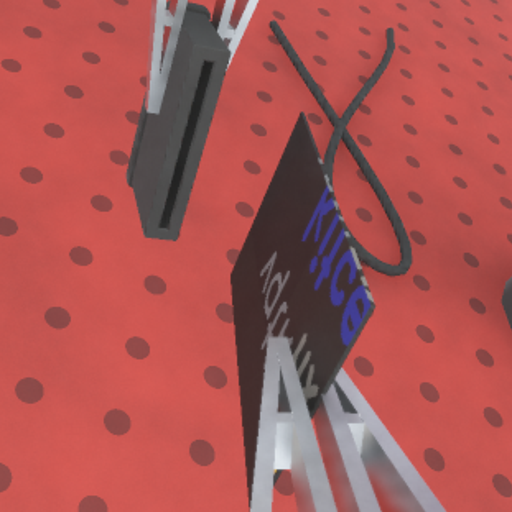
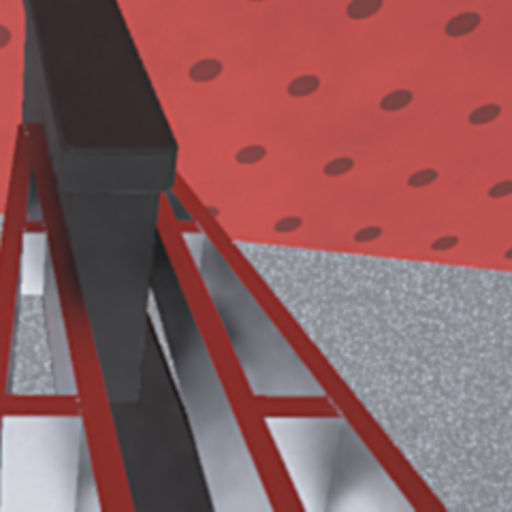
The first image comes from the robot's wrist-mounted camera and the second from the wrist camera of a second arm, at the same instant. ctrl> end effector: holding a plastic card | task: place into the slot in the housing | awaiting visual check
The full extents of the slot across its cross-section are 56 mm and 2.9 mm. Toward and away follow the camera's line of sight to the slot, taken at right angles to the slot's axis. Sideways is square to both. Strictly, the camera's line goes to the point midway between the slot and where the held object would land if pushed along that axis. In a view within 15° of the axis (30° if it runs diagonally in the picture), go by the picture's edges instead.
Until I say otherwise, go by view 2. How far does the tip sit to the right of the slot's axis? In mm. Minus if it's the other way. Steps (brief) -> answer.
Tip at [166, 364], slot at [68, 251]
Gap along the axis ≈ 24.5 mm
Pushed straight in, it lands at [180, 253]
Its miss has a component of 112.3 px right
Scale that way ≈ 6.15 px/mm
Offset = 112.3 / 6.15 = 18.3 mm
Final answer: 18.3
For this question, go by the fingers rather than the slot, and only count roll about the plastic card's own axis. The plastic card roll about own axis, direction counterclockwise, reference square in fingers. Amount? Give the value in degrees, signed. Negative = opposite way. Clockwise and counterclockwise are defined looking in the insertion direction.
-18
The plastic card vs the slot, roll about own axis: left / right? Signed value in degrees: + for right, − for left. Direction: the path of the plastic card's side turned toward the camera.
4
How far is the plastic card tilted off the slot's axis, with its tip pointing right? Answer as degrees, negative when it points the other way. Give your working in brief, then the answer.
Tip at [166, 364]
20 mm back along its center line: [136, 444]
If it were straight, that would be at [156, 445]
The difference has a component of 20.3 px left
At about 5.61 px/mm, that's 20.3 / 5.61 = 3.6 mm
Its tail end leans asin(3.6 / 20) = 10° that way, so its tip points right
Final answer: 10
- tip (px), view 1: [264, 198]
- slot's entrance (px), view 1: [185, 151]
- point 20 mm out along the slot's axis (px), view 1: [197, 183]
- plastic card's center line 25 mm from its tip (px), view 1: [273, 245]
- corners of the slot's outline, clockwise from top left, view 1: [204, 61], [214, 63], [167, 229], [159, 228]
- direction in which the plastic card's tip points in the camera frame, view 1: [0.01, -0.50, 0.86]
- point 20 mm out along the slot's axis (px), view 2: [62, 342]
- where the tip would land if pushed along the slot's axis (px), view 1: [243, 158]
